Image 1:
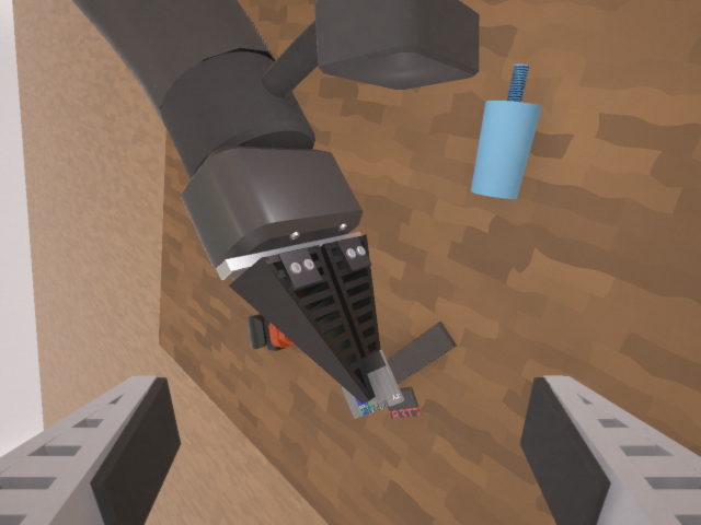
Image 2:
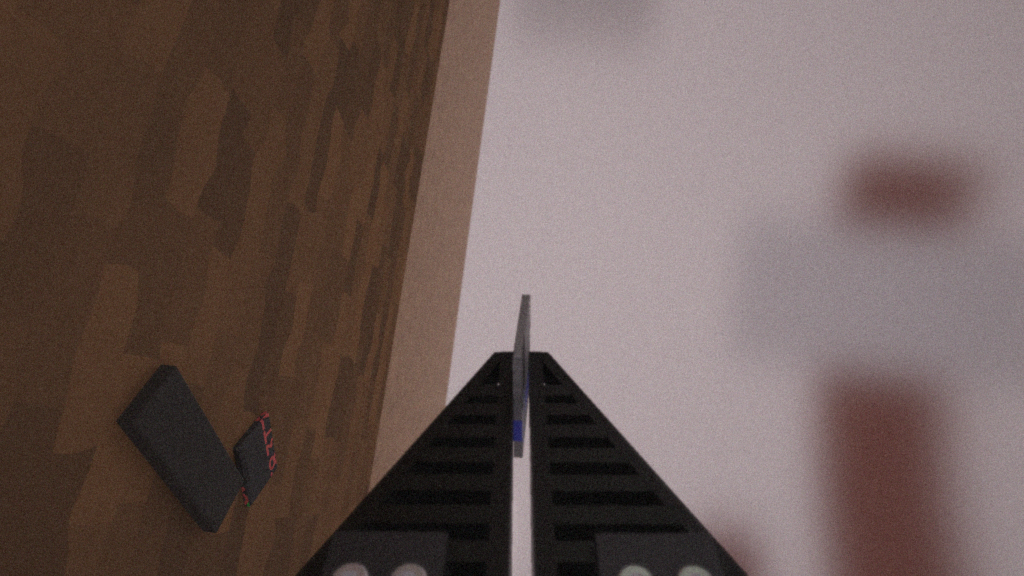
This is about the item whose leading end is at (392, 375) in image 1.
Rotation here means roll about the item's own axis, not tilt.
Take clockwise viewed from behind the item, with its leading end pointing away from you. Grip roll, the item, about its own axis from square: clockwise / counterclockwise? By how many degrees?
counterclockwise, 5 degrees

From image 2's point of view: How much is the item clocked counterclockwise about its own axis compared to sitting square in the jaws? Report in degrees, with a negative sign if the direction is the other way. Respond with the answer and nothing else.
-5

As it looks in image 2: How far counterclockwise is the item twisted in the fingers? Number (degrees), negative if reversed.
-5

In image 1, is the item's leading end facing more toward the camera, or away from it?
toward
